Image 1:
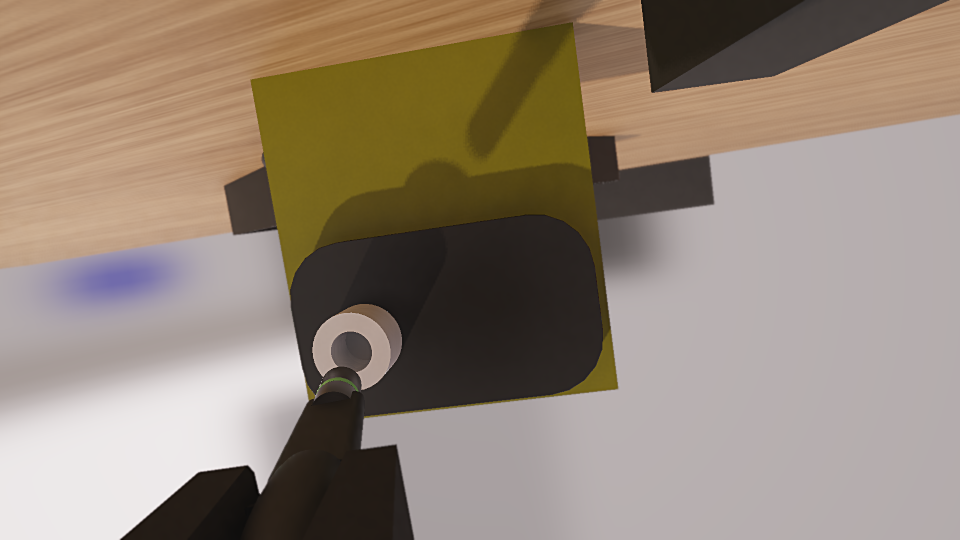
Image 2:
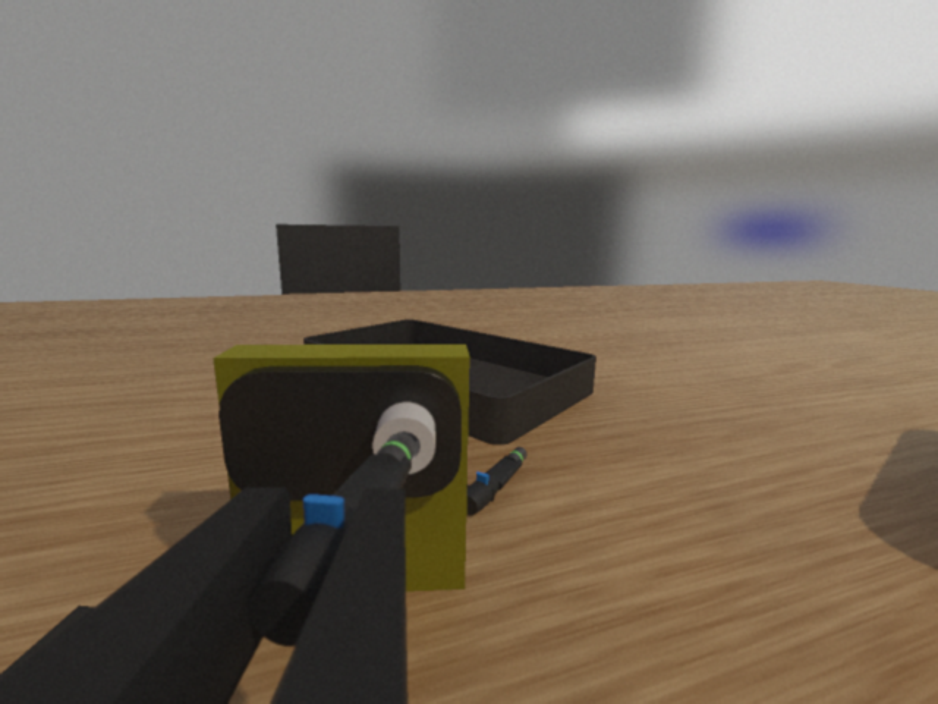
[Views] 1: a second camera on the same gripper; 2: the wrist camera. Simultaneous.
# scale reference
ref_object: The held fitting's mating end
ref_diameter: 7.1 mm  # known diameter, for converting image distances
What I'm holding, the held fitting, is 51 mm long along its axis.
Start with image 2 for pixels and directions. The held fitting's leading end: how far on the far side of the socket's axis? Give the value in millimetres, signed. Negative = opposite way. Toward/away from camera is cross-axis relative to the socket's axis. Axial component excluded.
-4

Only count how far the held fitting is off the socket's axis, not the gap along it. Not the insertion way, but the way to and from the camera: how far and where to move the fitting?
4 mm farther from the camera

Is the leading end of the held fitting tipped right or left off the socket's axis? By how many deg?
Right, 12°

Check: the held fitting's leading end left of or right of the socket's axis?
Left

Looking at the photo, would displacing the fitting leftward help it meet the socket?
No

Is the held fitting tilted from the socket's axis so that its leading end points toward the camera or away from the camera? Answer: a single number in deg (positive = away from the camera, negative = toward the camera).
4

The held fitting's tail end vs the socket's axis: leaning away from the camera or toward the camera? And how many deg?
Toward, 4°
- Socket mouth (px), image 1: [351, 352]
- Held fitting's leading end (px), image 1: [341, 384]
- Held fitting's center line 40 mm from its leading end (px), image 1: [300, 521]
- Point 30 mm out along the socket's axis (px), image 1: [284, 406]
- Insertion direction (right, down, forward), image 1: [0.08, -0.11, 0.99]
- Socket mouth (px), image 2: [404, 446]
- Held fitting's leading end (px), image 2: [401, 447]
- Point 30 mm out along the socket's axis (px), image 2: [394, 523]
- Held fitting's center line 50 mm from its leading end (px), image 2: [287, 608]
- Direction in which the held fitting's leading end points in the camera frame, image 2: [0.14, -0.14, 0.98]
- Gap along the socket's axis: 8 mm
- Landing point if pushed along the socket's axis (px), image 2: [403, 431]
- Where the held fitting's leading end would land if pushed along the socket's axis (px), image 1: [355, 371]

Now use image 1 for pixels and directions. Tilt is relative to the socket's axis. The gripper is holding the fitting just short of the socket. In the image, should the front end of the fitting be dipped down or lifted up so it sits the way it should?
down

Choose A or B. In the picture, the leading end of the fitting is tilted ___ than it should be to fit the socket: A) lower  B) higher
B

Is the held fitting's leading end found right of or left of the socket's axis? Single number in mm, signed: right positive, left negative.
1

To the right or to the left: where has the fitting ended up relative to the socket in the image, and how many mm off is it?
To the right, 1 mm
